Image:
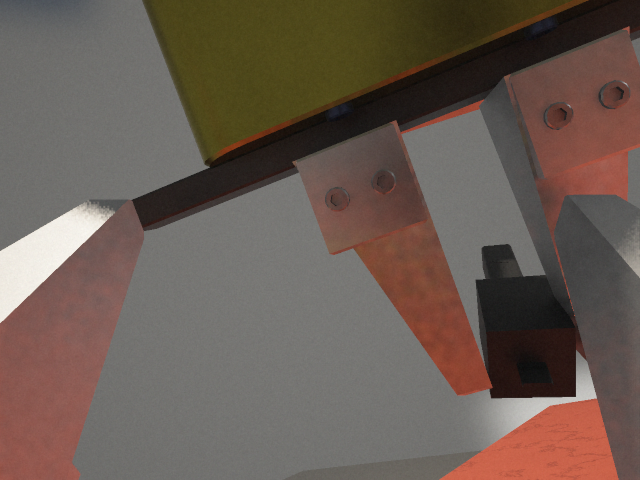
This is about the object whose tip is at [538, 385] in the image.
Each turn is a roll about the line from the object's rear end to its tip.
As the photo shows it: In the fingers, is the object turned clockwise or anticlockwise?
clockwise

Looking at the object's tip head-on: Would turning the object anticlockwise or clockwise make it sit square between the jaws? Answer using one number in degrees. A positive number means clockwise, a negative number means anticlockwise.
-13.0
